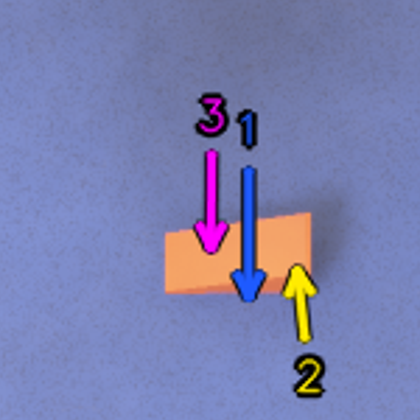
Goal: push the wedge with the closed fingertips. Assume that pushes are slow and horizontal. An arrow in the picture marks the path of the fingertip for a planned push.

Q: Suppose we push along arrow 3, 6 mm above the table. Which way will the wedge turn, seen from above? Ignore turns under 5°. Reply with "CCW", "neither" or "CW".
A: CCW

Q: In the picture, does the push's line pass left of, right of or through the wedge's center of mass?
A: Left of it

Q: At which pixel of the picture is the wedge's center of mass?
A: (257, 257)

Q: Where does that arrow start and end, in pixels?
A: From (211, 154) to (211, 248)
